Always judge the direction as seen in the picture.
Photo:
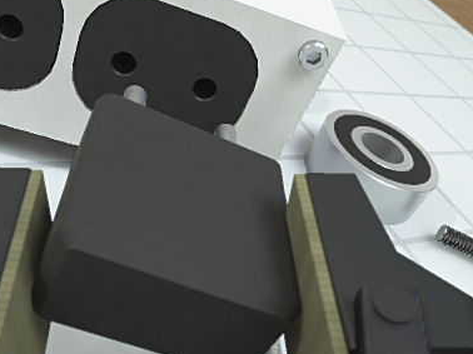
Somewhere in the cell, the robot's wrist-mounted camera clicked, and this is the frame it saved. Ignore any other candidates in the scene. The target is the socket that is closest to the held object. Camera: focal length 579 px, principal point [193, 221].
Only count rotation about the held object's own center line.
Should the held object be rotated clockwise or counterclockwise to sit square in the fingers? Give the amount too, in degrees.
counterclockwise, 22.5°
